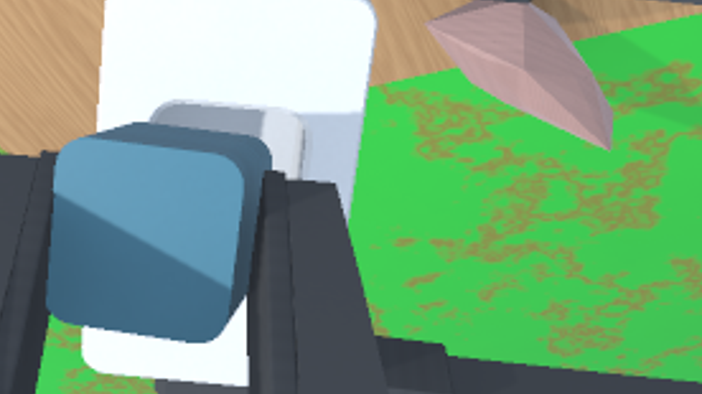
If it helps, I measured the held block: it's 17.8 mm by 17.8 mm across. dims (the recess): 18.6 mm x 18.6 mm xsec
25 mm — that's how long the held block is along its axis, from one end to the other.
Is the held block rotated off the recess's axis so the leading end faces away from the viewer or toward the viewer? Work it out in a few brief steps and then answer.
Leading end at (186, 208)
20 mm back along its center line: (151, 233)
If it were straight, that would be at (182, 286)
The difference has a component of 48.7 px toward the viewer
At about 9.47 px/mm, that's 48.7 / 9.47 = 5.1 mm
Its tail end leans asin(5.1 / 20) = 15° that way, so its leading end points away from the viewer
Final answer: away
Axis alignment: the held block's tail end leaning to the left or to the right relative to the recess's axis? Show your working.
Leading end at (186, 208)
20 mm back along its center line: (151, 233)
If it were straight, that would be at (182, 286)
The difference has a component of 31.6 px to the left
At about 10.4 px/mm, that's 31.6 / 10.4 = 3.0 mm
Its tail end leans asin(3.0 / 20) = 9° that way, so its leading end points to the right
Final answer: left
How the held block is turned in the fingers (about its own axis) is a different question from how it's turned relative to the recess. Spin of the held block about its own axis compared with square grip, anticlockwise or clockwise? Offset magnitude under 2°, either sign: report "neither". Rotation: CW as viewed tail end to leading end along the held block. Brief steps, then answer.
Across its leading end, its midline runs from (177, 286) to (195, 128)
Square in the fingers, that would run from (178, 286) to (193, 128)
So it's rolled about 1° clockwise
Final answer: neither
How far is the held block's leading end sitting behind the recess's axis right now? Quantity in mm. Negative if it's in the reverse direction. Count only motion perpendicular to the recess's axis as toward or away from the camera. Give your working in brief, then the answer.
Leading end at (186, 208), recess at (224, 181)
Gap along the axis ≈ 17.6 mm
Pushed straight in, it lands at (188, 154)
Its miss has a component of 27.2 px toward the viewer
Scale that way ≈ 7.62 px/mm
Offset = 27.2 / 7.62 = 3.6 mm
Final answer: -3.6
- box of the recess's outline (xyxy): [143, 103, 309, 256]
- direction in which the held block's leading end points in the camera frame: [0.22, -0.13, 0.97]
